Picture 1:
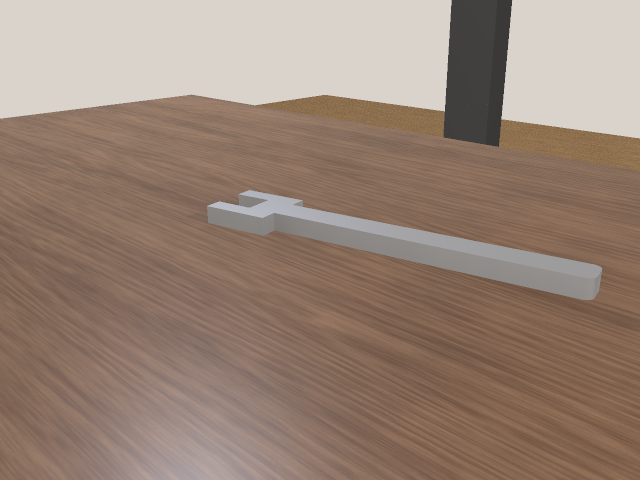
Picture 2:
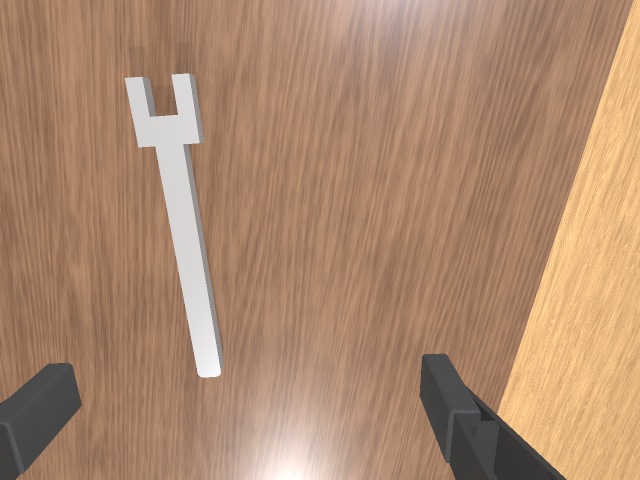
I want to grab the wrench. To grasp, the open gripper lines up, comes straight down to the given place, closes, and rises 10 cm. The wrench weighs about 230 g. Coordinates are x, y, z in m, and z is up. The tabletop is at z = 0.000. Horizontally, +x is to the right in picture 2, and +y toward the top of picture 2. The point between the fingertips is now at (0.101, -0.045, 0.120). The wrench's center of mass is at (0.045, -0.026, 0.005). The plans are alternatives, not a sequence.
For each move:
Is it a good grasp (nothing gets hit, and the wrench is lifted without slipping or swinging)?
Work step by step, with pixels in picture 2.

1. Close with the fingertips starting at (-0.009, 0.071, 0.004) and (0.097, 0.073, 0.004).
Open fingertips: (64, 47) and (267, 42)
Their height above the table: 0.004 m
Way in: clear.
Between the pads: nothing. They close 0.008 m to the side of it.
Answer: No

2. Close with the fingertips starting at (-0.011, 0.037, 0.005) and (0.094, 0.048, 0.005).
Open fingertips: (71, 116) and (264, 95)
Their height above the table: 0.005 m
Way in: clear.
The fingers overlap it by 0.004 m from their tips.
Width at the pads: 0.033 m
Once gripped, the pads press on it head-on.
Weight: about 230 g
Center of mass: (186, 228), 0.067 m horizontally from the middle of where it's gripped
The pads can hold that.
Answer: Yes

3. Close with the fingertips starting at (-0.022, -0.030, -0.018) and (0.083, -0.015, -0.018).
Open fingertips: (96, 226) and (256, 202)
Their height above the table: -0.018 m
Way in: a finger hits the table at (65, 222).
Answer: No
